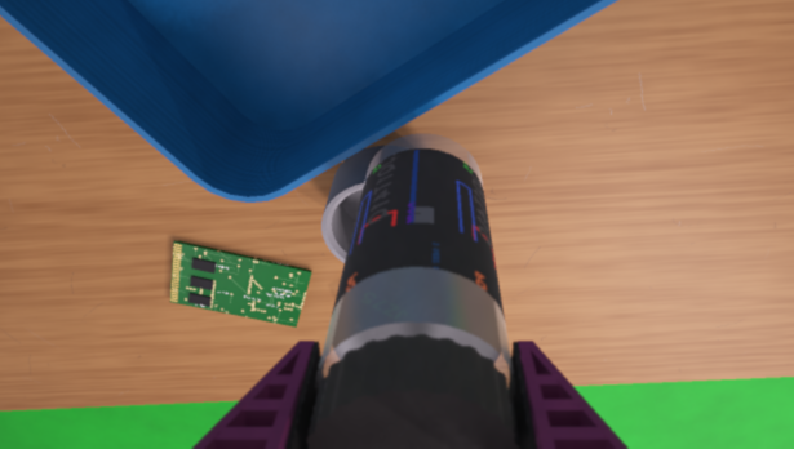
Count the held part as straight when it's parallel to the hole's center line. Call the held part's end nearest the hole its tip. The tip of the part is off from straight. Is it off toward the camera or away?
away

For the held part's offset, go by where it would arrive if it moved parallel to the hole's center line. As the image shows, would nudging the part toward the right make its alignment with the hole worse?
Yes

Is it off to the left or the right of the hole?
right

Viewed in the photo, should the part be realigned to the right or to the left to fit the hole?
Left

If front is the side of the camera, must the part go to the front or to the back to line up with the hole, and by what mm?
To the back, 34.3 mm.

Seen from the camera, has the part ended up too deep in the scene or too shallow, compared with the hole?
Too shallow
